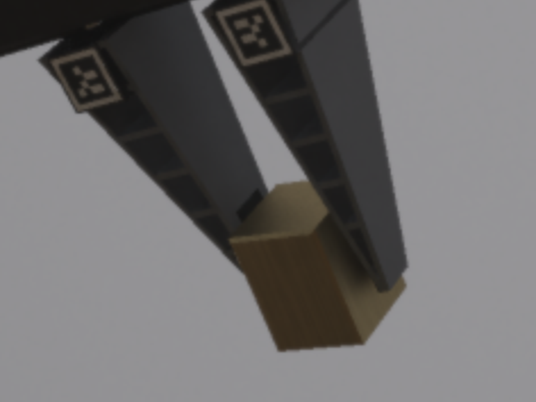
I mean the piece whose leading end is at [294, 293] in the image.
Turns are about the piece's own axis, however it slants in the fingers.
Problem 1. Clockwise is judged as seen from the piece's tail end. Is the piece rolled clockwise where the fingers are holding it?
No
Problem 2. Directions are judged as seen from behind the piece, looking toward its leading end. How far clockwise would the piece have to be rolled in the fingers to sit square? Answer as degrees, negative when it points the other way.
5
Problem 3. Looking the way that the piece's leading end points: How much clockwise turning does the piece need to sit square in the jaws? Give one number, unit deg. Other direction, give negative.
5
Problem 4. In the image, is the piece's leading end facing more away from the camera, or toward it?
Toward
